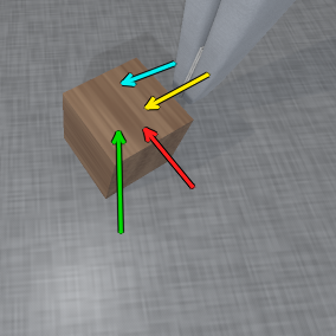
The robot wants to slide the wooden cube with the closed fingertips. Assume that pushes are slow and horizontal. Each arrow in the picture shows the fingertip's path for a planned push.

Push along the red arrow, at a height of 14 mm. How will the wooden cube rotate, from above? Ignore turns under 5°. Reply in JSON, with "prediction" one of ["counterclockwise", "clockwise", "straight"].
{"prediction": "counterclockwise"}
